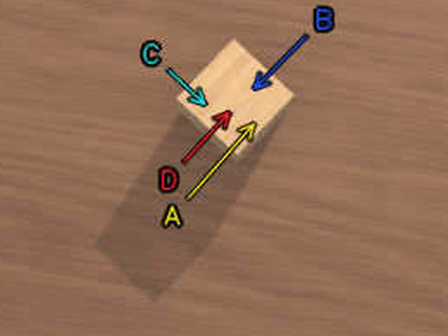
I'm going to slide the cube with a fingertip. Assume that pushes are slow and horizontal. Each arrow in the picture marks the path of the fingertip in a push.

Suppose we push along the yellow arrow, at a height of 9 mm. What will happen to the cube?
It slides, and turns counterclockwise by about 55° (seen from above).
